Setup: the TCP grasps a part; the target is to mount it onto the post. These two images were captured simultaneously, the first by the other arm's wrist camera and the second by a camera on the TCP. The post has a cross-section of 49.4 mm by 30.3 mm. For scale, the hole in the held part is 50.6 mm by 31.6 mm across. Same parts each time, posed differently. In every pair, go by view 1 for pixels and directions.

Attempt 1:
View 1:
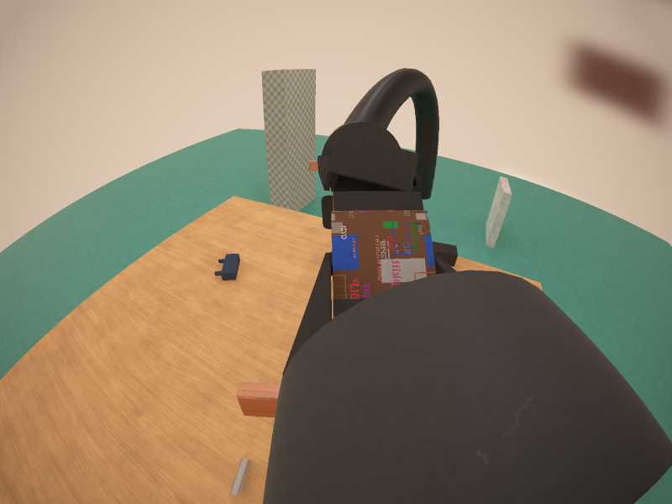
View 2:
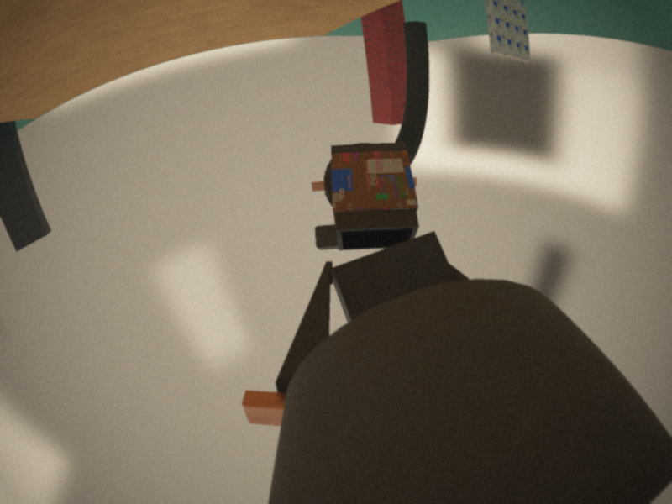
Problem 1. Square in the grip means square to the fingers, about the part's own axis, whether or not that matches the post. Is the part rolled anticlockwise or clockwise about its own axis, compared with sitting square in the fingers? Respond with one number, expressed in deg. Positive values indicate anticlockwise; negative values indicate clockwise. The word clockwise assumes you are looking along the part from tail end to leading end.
-1
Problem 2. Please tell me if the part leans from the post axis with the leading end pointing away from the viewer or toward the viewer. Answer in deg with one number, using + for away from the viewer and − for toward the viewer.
+6
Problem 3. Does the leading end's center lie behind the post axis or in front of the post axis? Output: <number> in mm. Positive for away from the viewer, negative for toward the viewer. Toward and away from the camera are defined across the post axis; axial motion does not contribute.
+19
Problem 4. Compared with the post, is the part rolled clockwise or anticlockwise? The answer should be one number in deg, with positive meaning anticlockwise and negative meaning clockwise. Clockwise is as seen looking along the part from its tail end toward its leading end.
-3
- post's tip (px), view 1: (374, 203)
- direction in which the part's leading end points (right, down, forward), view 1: [-0.29, 0.95, -0.13]

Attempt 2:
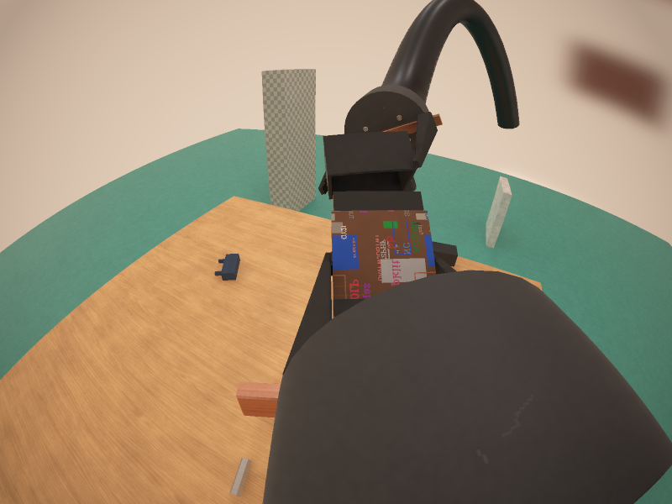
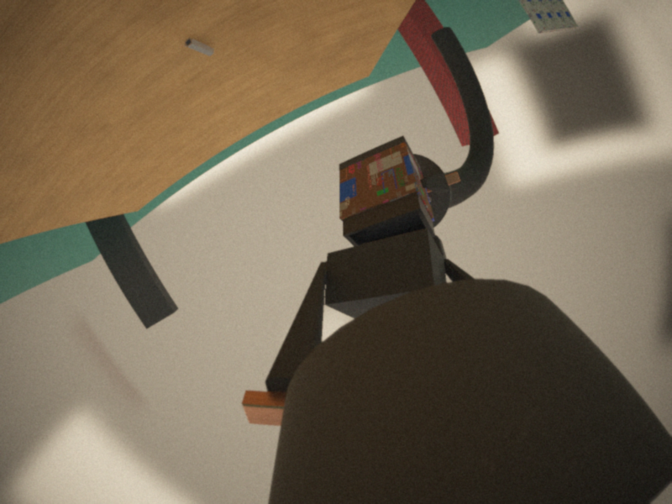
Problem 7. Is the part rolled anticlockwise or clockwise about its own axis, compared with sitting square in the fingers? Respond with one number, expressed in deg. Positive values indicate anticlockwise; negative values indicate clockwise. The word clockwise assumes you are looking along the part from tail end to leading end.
+31
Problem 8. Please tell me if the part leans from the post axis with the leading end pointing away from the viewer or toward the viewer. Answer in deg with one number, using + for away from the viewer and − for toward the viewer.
+5
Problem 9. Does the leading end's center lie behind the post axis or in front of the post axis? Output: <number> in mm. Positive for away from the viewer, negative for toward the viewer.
+9
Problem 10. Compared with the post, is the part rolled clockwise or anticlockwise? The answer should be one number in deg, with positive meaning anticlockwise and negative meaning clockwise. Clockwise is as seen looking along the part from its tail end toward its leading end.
-1
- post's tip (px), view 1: (374, 203)
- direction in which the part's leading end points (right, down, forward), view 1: [0.10, 0.97, -0.22]
